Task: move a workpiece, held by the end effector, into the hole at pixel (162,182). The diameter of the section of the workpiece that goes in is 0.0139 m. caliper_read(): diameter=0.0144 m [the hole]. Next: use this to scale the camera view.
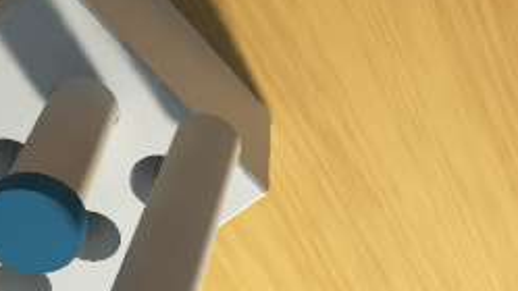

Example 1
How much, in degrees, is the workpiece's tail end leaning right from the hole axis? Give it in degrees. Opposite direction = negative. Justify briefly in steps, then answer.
Leading end at [208, 140]
30 mm back along its center line: [178, 227]
If it were straight, that would be at [196, 217]
The difference has a component of 15.5 px left
At about 5.57 px/mm, that's 15.5 / 5.57 = 2.8 mm
Its tail end leans asin(2.8 / 30) = 5° that way, so its leading end points right
Answer: -5

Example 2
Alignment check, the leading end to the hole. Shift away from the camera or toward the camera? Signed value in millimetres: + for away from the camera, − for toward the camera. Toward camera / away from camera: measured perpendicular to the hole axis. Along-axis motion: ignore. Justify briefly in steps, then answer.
Leading end at [208, 140], hole at [162, 182]
Gap along the axis ≈ 4.2 mm
Pushed straight in, it lands at [210, 131]
Its miss has a component of 60.9 px toward the camera
Scale that way ≈ 3.98 px/mm
Offset = 60.9 / 3.98 = 15.3 mm
Answer: 15.3

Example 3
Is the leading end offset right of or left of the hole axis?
right

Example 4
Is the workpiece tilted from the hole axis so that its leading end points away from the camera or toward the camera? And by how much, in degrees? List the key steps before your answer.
If it were straight, the workpiece would be seen about 28° from end-on
It's seen about 34° from end-on
Its tail end leans 34 - 28 = 6° away from the camera, so its leading end points toward the camera
Answer: toward, 6 deg
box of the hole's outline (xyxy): [129, 154, 194, 210]
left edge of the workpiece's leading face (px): [179, 132]
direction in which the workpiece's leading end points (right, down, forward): [0.06, -0.65, 0.76]
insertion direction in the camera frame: [-0.06, -0.59, 0.80]
